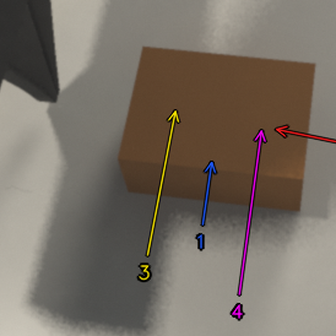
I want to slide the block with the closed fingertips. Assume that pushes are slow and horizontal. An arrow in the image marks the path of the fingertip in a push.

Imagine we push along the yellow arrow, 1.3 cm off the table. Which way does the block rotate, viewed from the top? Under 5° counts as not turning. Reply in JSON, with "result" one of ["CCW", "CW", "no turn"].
{"result": "CW"}
